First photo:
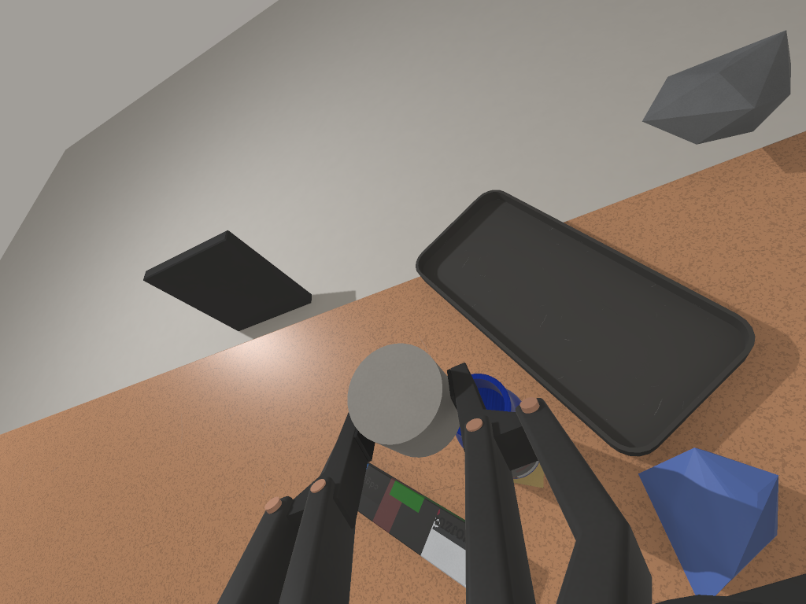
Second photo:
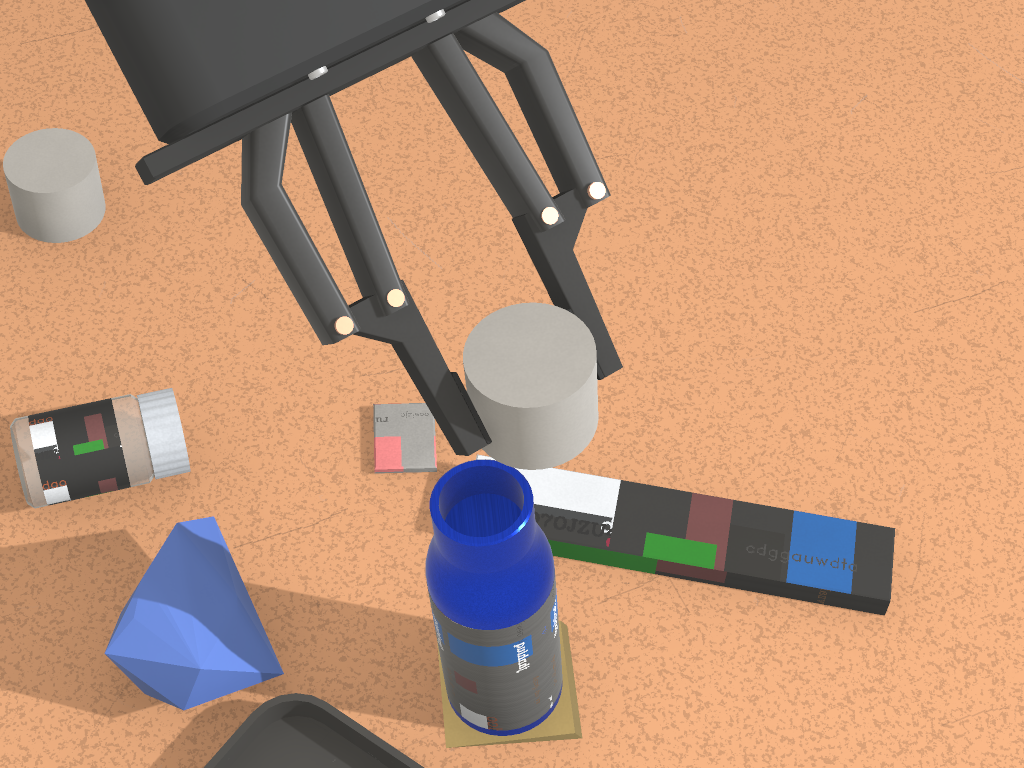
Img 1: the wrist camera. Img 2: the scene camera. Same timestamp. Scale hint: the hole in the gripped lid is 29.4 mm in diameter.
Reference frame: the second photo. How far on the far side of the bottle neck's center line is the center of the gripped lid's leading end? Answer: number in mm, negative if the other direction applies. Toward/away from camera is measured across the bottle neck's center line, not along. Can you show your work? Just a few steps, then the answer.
The second photo: leading end at [534, 417], bottle neck at [481, 500]
The first photo: leading end at [419, 410], bottle neck at [476, 405]
Let g be the gap along the axis, d the offset away from the second photo's camera, and s the offset to the right in the second photo
s ≈ 16.6 mm
In the second photo it looks 20.2 mm out along the axis: 0.56 g + 0.83 d - 0.03 s = 20.2
In the first photo it looks 12.0 mm out along the axis: 0.31 g - 0.65 d + 0.69 s = 12.0
Solving: g = 22.4 mm, d = 9.8 mm
So: +9.8
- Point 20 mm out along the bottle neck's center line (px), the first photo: [466, 392]
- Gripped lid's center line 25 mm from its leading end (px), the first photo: [395, 393]
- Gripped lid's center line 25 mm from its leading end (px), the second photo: [530, 360]
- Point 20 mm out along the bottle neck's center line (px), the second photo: [476, 459]
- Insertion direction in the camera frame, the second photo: [0.06, 0.60, 0.79]
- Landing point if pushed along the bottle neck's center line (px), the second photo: [538, 465]
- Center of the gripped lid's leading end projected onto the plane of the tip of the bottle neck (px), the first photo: [435, 423]
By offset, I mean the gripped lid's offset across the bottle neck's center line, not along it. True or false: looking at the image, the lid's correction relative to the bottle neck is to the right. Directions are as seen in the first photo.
True
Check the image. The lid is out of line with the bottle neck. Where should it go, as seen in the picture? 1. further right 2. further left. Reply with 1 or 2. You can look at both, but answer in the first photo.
1
